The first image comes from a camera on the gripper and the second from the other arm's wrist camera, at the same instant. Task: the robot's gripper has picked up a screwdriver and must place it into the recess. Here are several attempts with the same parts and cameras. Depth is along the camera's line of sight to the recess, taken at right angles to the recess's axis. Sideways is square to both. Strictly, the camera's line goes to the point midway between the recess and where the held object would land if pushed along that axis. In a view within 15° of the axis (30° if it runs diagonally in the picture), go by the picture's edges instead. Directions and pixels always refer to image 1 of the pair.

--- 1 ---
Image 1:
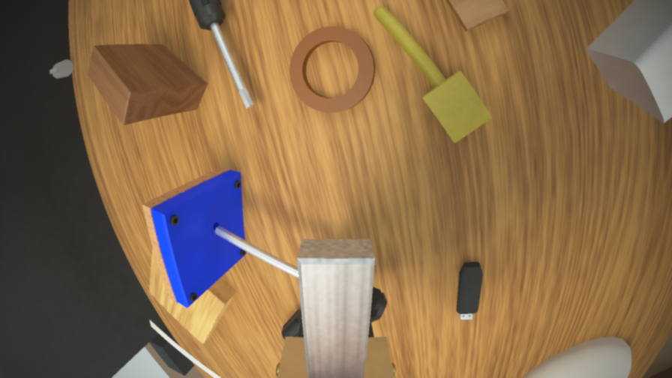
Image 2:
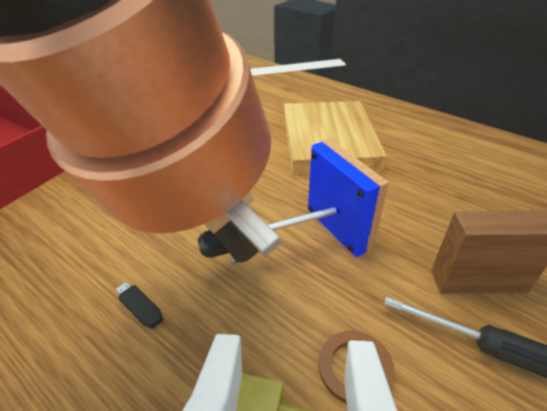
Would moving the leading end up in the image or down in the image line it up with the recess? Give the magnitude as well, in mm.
1.7 mm up
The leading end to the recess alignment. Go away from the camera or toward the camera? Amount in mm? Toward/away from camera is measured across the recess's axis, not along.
3.4 mm away
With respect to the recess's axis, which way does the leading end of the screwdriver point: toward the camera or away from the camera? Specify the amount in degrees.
7° toward

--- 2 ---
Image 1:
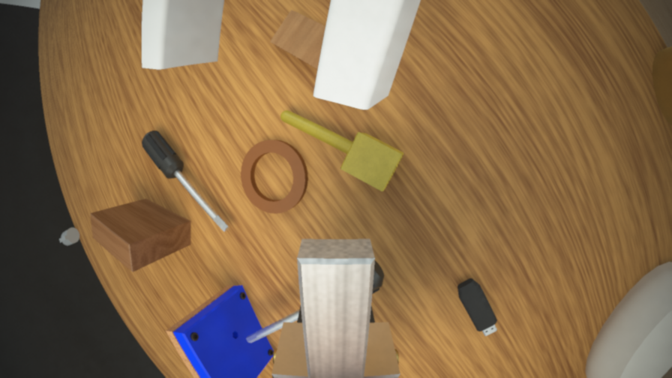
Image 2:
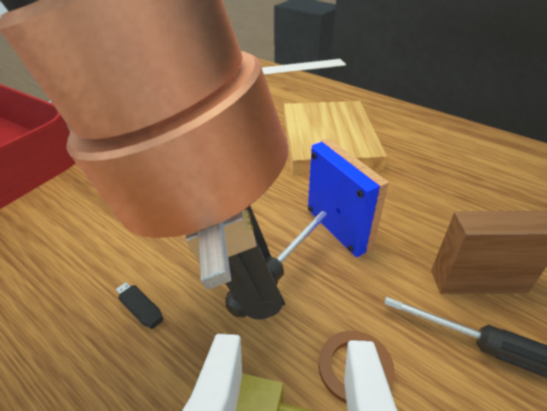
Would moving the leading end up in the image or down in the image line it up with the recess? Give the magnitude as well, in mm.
2.6 mm up
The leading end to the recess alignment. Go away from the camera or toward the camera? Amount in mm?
1.6 mm toward
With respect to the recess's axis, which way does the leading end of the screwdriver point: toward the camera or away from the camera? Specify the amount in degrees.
10° away

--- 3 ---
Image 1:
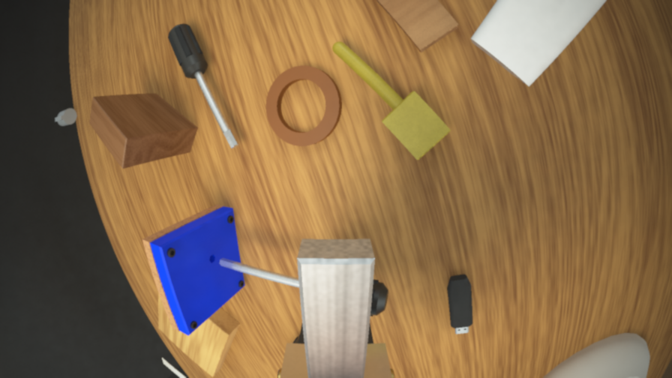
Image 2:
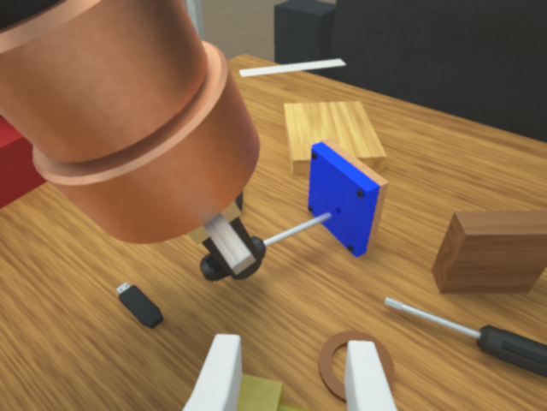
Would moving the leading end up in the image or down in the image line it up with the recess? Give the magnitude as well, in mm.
0.0 mm
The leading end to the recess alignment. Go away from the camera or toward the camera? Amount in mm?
0.0 mm
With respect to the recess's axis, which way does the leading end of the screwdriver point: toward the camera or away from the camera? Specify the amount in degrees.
0°

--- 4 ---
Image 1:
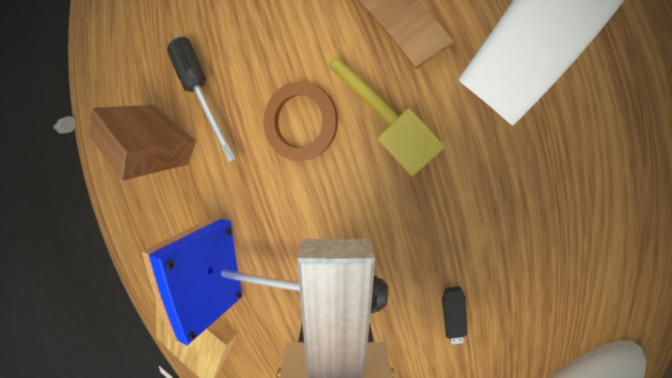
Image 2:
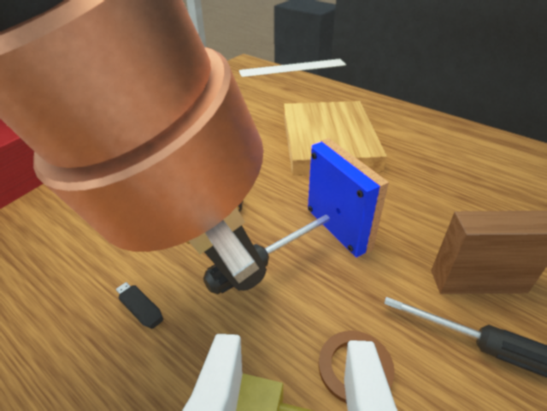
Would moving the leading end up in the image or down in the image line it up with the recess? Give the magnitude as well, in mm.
0.9 mm down
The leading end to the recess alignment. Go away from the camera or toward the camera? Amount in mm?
1.1 mm toward
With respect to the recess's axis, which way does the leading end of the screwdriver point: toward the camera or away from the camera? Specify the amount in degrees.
3° away

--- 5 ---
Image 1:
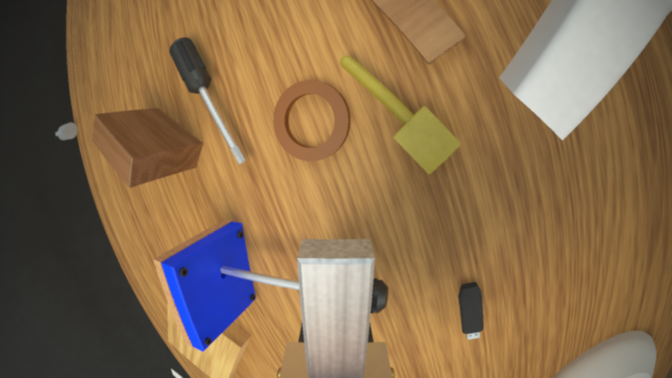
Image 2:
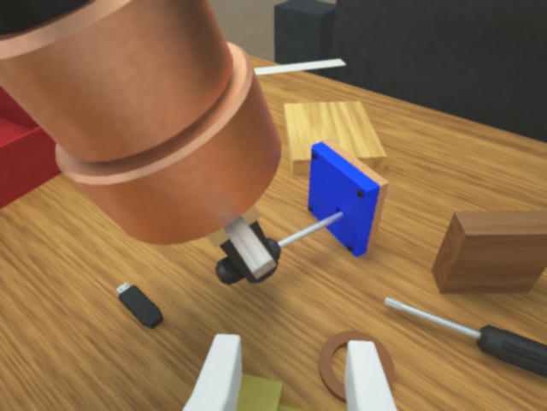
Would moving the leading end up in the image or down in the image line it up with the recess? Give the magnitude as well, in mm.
2.9 mm down
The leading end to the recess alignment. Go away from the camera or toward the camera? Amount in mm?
3.1 mm away
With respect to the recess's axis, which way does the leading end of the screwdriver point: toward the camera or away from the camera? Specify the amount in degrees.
1° away
